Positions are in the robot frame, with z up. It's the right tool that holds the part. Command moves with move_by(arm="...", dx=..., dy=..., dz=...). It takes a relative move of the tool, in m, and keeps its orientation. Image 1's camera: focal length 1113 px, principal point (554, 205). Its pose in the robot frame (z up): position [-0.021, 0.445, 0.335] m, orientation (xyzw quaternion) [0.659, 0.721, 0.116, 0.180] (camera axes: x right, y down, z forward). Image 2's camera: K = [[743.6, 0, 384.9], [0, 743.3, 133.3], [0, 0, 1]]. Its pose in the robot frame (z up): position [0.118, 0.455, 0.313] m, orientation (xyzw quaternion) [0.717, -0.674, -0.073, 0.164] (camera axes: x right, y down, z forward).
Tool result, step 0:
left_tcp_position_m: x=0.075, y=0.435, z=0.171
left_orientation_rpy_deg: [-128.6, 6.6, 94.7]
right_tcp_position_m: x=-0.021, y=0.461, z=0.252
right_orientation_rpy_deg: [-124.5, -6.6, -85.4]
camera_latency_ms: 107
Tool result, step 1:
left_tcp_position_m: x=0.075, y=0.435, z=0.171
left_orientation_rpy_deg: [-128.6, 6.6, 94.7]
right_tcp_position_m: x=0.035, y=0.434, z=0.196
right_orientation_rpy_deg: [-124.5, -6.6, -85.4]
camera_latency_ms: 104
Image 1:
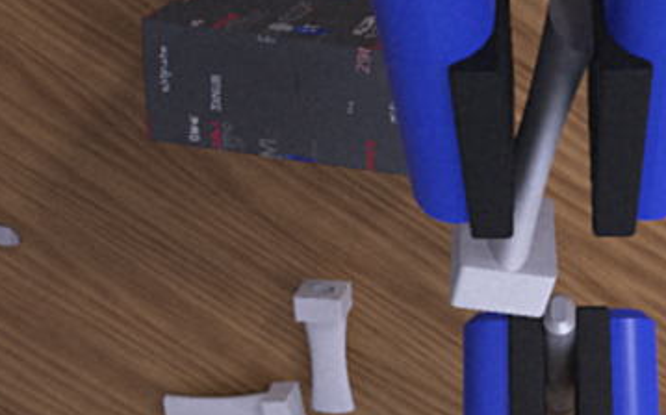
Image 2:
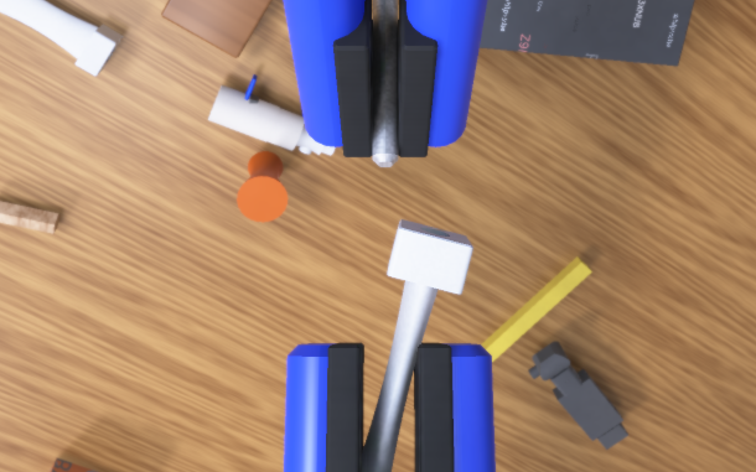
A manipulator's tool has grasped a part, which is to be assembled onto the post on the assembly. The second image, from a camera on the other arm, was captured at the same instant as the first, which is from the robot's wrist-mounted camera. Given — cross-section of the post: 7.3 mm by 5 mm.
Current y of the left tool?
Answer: 0.435 m
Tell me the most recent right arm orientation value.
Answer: [-124.5, -6.6, -85.4]
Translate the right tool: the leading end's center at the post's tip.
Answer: move_by(arm="right", dx=0.010, dy=0.009, dz=-0.008)
